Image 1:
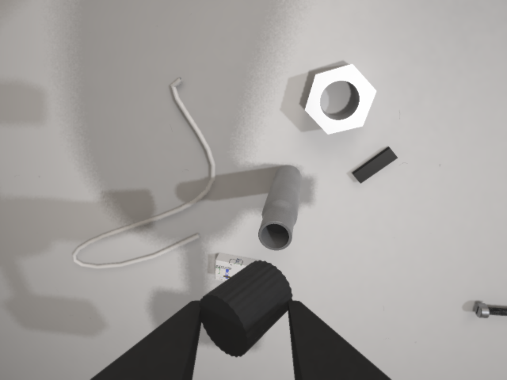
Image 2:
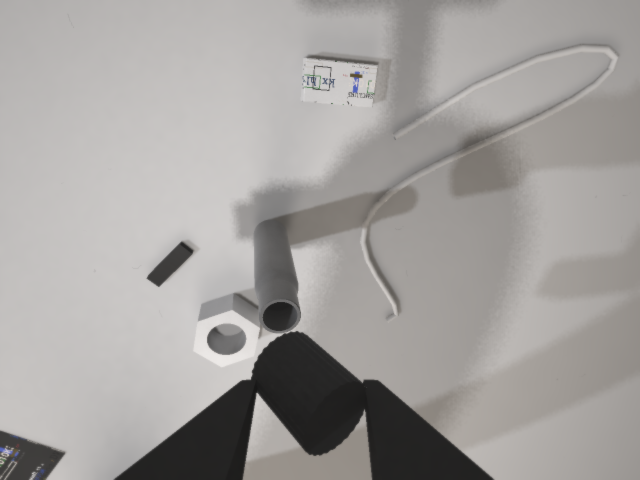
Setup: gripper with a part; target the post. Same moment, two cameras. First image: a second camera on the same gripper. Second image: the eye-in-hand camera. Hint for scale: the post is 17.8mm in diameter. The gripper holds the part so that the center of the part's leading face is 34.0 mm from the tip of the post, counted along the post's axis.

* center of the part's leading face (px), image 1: (268, 286)
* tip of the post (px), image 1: (274, 236)
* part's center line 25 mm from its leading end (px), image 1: (227, 321)
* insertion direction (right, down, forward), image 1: [0.18, -0.37, 0.91]
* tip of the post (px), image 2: (280, 316)
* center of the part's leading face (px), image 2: (283, 363)
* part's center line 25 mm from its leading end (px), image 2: (330, 411)
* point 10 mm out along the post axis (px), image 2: (281, 331)
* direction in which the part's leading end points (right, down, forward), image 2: [-0.62, -0.34, 0.71]
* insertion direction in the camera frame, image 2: [-0.16, -0.39, 0.91]
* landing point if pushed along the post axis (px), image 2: (277, 307)
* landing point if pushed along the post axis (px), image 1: (276, 243)

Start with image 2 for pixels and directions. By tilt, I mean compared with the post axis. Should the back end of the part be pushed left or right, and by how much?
Left, 29°

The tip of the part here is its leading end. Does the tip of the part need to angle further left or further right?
Further right

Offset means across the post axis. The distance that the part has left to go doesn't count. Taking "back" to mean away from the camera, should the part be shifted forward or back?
back

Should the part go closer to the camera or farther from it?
Farther

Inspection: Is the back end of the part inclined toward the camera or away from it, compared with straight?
The back end is inclined 3° away from the camera.

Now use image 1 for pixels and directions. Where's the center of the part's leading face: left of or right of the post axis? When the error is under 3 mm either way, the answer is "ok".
ok

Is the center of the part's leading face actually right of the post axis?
yes

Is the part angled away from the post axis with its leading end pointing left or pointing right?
right

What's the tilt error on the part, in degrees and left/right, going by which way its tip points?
29° right
